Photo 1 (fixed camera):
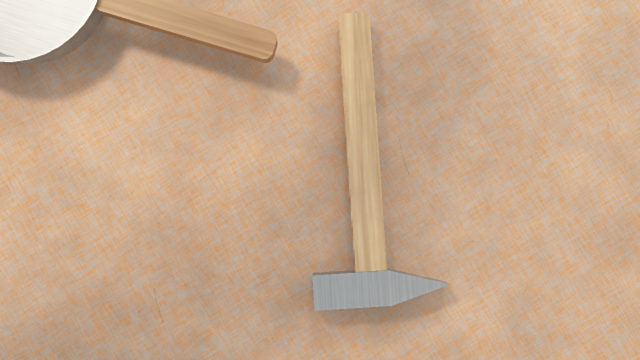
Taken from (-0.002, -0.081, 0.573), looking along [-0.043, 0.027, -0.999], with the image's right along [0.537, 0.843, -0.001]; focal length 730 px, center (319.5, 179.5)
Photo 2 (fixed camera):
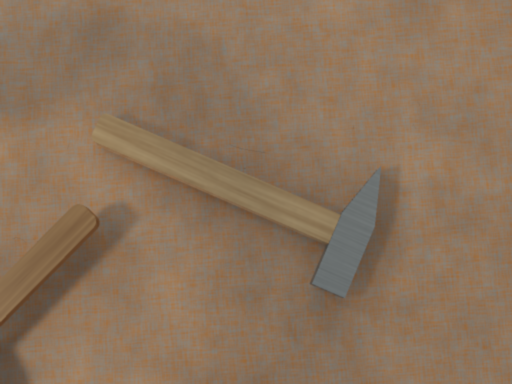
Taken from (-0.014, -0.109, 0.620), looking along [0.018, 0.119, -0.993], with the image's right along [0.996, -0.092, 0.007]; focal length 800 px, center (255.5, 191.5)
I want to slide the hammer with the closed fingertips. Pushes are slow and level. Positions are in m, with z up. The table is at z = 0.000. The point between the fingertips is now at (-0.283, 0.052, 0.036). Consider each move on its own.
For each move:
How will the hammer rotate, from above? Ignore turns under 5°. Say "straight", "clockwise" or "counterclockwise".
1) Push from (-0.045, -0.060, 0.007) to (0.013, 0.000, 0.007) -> clockwise
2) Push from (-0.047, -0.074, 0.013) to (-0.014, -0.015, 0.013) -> clockwise
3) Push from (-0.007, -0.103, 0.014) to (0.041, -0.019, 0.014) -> clockwise
